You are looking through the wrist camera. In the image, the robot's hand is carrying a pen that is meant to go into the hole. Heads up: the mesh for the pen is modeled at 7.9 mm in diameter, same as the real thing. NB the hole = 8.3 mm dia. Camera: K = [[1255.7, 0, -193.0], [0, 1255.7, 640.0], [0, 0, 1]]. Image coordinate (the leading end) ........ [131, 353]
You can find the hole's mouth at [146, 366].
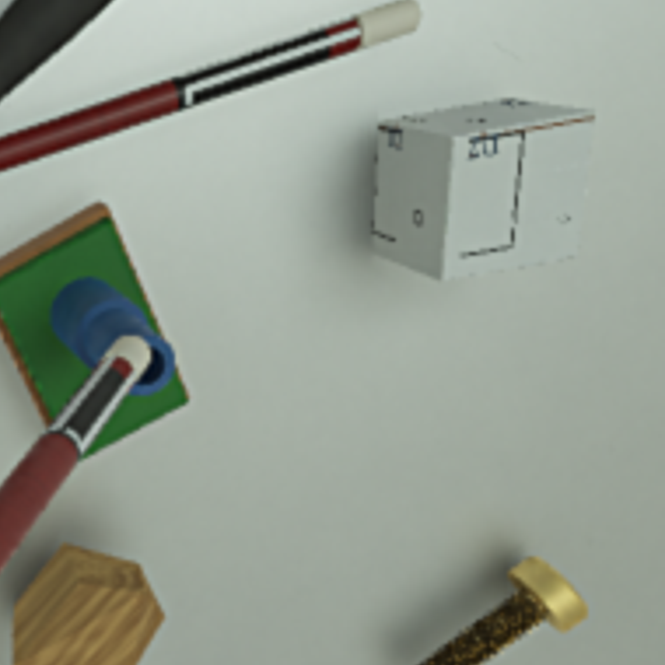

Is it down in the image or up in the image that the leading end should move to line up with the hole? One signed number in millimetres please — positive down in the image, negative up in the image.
5.5
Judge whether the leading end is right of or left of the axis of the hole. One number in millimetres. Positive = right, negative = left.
-6.6
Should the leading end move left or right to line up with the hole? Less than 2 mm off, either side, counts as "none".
Right
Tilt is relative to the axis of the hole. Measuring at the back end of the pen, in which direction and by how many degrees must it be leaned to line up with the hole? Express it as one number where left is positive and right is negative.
-29°
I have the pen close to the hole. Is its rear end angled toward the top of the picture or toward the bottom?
Bottom
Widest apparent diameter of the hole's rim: 41 px
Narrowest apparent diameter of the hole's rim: 36 px
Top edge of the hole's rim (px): [148, 347]
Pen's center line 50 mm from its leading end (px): [66, 439]
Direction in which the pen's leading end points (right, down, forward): [0.42, -0.47, 0.77]
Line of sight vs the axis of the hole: 24°
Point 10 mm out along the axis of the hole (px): [161, 379]
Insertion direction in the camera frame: [-0.07, -0.46, 0.88]
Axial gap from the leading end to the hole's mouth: 9.3 mm
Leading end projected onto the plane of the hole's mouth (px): [118, 341]
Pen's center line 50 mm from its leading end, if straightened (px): [220, 431]
